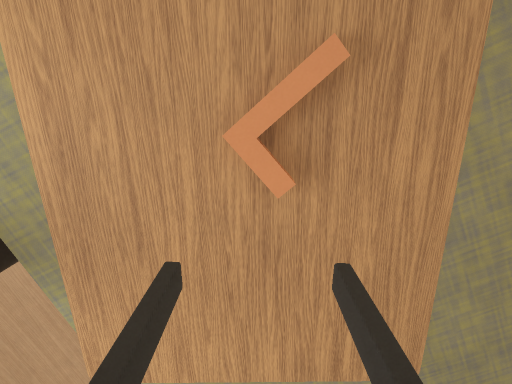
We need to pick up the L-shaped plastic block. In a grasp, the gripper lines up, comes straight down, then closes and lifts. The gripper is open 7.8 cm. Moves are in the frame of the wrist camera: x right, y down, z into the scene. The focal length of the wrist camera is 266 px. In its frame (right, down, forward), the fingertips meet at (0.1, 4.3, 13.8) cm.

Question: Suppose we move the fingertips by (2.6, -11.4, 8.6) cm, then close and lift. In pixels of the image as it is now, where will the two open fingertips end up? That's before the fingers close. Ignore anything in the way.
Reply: (240, 107) and (333, 108)

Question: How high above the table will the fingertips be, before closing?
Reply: 1.5 cm

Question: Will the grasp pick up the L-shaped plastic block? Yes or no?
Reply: No

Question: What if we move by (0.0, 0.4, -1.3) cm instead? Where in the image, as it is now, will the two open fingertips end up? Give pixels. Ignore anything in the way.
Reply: (174, 291) and (340, 293)

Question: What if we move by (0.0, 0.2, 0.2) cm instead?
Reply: (183, 277) and (331, 278)

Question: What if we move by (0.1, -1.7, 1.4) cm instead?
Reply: (191, 237) and (327, 238)

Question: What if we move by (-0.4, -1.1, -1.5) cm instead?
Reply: (163, 261) and (332, 262)
